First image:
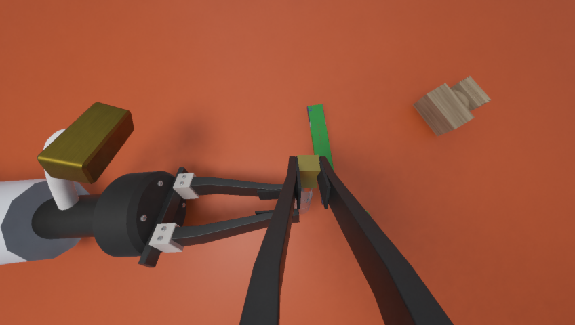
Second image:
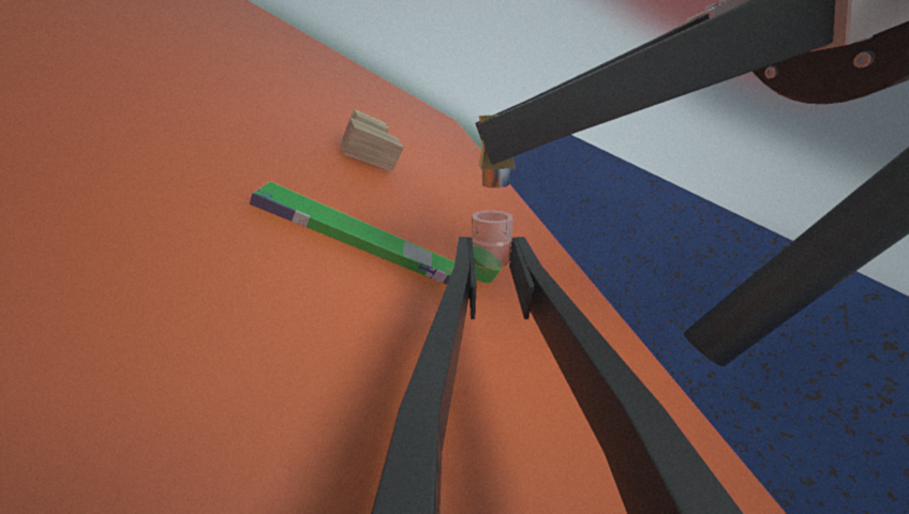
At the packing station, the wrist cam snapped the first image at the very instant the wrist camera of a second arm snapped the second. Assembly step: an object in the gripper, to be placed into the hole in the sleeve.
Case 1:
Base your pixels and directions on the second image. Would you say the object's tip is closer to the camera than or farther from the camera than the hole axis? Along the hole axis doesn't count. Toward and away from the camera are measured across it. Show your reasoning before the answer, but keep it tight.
The second image: tip at [495, 185], hole at [492, 216]
The first image: tip at [305, 185], hole at [301, 193]
Let g be the gap along the axis, d the offset away from the second image's camera, and s the offset to the right in the second image
s ≈ 0.9 mm
In the second image it looks 14.2 mm out along the axis: 0.95 g + 0.3 d = 14.2
In the first image it looks 2.4 mm across the axis (right is positive): 1.0 d + 0.06 s = 2.4
Solving: g = 14.2 mm, d = 2.3 mm
Answer: Farther
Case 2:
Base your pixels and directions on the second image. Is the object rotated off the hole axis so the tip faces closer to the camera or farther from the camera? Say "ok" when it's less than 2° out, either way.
ok
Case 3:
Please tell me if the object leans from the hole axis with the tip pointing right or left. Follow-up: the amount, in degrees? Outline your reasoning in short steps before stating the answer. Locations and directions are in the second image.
Tip at [495, 185]
20 mm back along its center line: [496, 139]
If it were straight, that would be at [497, 139]
The difference has a component of 1.4 px left
At about 2.33 px/mm, that's 1.4 / 2.33 = 0.6 mm
Its rear end leans asin(0.6 / 20) = 2° that way, so its tip points right
Answer: 2° right
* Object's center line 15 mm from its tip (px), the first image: [307, 175]
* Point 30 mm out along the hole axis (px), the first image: [304, 173]
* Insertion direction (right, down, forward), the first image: [-0.02, 0.65, 0.76]
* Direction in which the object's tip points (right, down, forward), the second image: [0.03, 0.92, 0.39]
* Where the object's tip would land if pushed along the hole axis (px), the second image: [494, 214]
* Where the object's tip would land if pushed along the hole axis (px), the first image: [304, 194]
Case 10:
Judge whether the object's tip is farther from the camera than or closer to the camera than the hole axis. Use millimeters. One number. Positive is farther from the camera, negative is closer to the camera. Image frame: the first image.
-0.7
